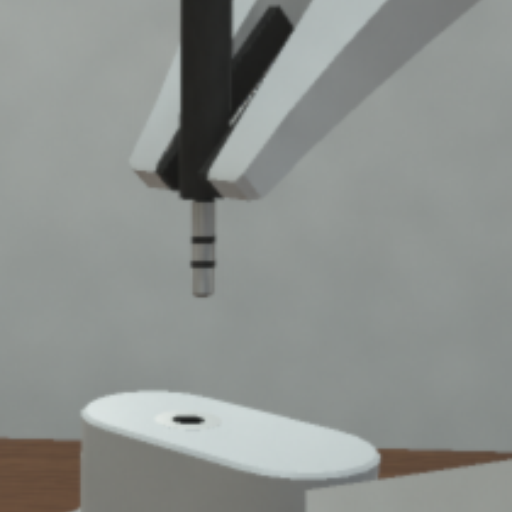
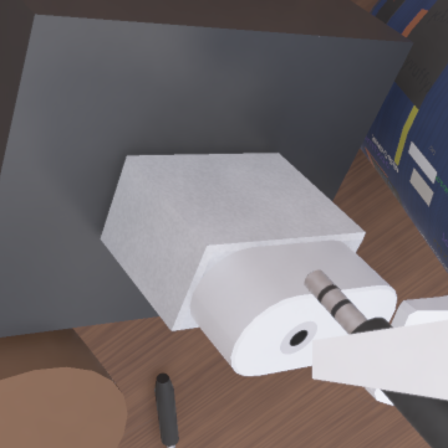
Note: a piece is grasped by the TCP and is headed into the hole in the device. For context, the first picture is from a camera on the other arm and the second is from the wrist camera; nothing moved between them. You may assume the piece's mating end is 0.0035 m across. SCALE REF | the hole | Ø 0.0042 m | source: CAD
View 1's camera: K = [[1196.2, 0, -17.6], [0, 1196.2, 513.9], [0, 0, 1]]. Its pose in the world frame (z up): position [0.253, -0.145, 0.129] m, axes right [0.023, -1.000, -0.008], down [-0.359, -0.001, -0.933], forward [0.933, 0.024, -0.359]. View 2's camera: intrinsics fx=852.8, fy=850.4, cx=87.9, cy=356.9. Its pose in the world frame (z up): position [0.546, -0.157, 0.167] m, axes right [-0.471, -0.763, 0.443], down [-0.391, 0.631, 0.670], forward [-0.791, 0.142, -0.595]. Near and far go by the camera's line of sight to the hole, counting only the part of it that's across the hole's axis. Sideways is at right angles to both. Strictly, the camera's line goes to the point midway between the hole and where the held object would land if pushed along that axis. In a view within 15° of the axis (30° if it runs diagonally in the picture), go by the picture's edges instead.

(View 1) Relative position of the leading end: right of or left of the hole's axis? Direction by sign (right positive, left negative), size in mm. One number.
+0.9
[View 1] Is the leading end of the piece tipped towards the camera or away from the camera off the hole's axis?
Towards
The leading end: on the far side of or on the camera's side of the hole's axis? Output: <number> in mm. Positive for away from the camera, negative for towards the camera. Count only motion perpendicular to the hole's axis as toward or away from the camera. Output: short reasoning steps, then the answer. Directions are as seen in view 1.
View 1: leading end at (202, 295), hole at (188, 420)
View 2: leading end at (312, 276), hole at (298, 337)
Let g be the gap along the axis, d the offset away from view 1's camera, and s the offset to the right in view 1
s ≈ 0.9 mm
In view 1 it looks 18.3 mm out along the axis: 0.96 g + 0.28 d = 18.3
In view 2 it looks -5.8 mm out along the axis: 0.87 g - 0.47 d + 0.11 s = -5.8
Solving: g = 10.0 mm, d = 31.1 mm
Final answer: +31.1
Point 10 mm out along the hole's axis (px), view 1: (192, 342)
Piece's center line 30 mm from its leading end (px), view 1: (205, 79)
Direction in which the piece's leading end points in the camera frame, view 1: [0.04, 0.95, 0.30]
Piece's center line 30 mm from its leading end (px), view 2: (438, 414)
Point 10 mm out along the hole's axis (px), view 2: (330, 373)
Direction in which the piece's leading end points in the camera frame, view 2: [-0.39, -0.67, 0.63]
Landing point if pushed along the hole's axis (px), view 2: (274, 238)
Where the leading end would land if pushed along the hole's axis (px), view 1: (198, 362)
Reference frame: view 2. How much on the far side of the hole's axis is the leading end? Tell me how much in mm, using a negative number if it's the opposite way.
-29.7
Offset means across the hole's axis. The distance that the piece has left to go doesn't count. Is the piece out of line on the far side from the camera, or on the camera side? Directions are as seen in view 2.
On the camera side, 29.7 mm.
